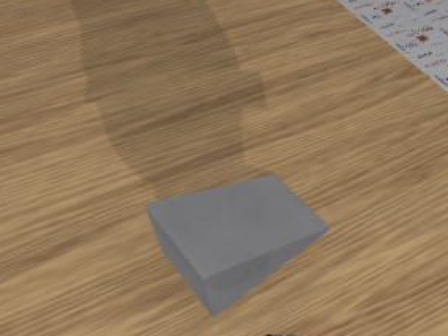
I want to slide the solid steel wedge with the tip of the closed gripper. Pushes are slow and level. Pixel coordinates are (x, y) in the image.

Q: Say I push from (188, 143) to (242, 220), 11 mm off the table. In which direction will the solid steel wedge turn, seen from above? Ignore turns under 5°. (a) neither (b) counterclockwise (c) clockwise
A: c
